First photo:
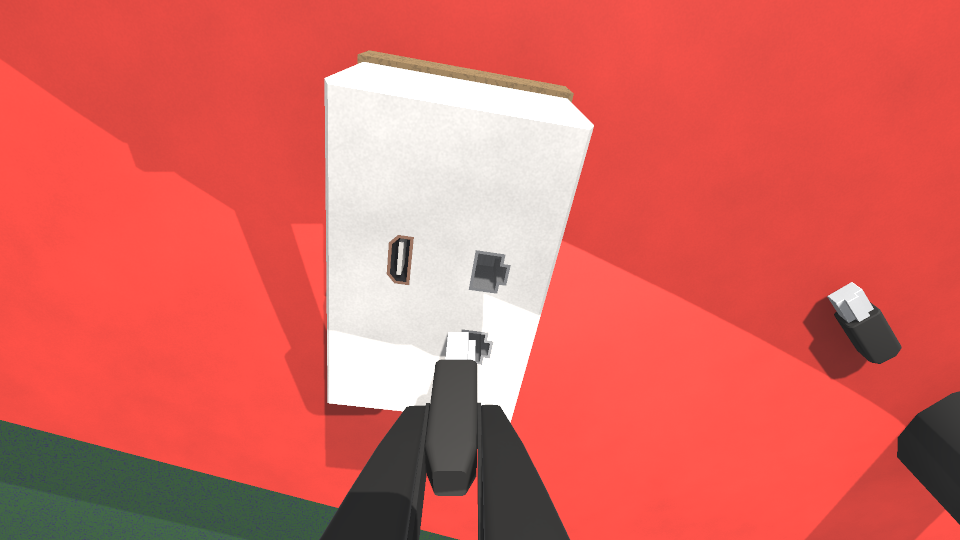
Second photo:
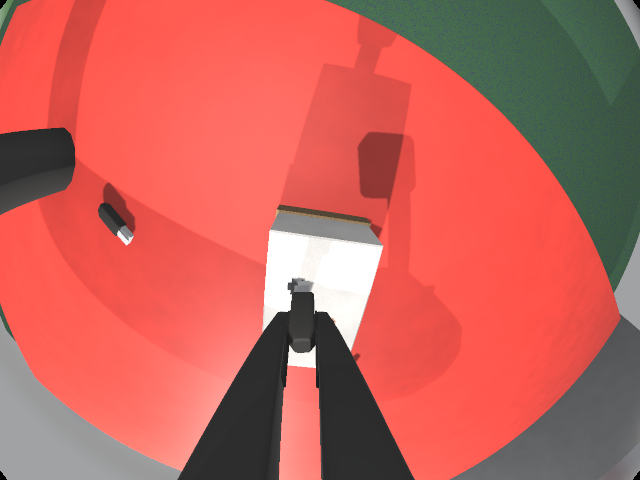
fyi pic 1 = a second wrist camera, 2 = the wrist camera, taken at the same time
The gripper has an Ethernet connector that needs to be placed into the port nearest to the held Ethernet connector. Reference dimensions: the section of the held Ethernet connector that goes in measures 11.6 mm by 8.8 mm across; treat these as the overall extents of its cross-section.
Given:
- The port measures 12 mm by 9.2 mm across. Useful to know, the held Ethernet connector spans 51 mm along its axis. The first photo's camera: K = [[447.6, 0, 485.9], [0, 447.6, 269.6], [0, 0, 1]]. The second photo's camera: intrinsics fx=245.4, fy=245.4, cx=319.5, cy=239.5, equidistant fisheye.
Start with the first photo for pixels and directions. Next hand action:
Twist the Ethernet connector 9.1 deg clockwise, as seen from its rear end. Shift the Ethernet connector 0.004 m right and 0.001 m farther from the camera. Then push it straight in.
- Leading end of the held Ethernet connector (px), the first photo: [458, 345]
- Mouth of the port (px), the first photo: [472, 347]
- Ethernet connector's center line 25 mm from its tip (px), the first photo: [455, 401]
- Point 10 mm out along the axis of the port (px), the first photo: [471, 368]
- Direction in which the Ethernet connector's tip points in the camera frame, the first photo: [-0.01, -0.50, 0.87]
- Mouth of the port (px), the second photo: [296, 287]
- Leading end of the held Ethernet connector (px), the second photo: [303, 288]
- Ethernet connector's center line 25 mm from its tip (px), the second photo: [302, 312]
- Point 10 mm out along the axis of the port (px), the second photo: [295, 295]
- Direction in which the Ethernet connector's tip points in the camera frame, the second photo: [-0.04, -0.35, 0.94]
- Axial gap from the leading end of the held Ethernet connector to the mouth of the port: 0.000 m
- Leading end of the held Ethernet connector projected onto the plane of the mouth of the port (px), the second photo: [303, 288]
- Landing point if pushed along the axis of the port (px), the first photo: [458, 344]
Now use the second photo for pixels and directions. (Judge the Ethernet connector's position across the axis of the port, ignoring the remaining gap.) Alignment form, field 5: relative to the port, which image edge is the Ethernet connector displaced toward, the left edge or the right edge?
Right edge
